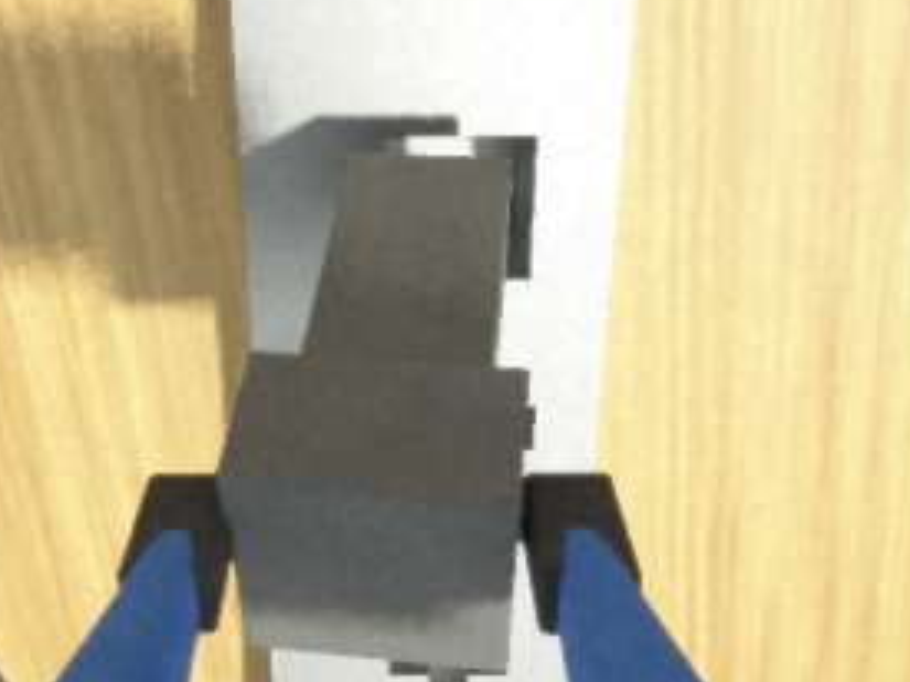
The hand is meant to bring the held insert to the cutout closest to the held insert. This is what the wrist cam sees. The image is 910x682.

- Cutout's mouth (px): (459, 211)
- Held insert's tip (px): (430, 220)
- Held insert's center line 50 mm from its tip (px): (388, 473)
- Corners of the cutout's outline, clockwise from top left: (385, 139), (536, 136), (529, 279), (386, 281)
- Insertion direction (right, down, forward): [0.04, -0.48, 0.88]
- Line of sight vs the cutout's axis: 18°
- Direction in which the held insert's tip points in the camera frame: [0.16, -0.73, 0.66]
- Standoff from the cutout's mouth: 14.0 mm
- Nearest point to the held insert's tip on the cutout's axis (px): (464, 240)
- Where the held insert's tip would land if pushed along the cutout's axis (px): (427, 192)

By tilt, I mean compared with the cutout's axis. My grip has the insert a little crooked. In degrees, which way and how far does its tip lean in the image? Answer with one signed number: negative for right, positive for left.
-10°

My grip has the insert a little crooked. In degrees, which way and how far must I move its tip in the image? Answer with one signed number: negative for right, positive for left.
10°

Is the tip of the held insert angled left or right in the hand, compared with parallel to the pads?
Right

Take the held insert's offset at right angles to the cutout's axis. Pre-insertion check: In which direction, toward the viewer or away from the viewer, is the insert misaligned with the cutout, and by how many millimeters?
Toward the viewer, 3.8 mm

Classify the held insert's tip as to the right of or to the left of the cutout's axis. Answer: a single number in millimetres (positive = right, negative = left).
-4.4

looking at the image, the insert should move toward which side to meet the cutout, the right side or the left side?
the right side

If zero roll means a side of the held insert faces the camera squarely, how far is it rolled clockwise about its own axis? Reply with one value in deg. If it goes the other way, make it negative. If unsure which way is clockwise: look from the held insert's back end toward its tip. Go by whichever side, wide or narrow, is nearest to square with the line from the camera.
-8

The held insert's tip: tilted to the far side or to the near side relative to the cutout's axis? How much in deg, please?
Near side, 18°
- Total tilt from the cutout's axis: 20°
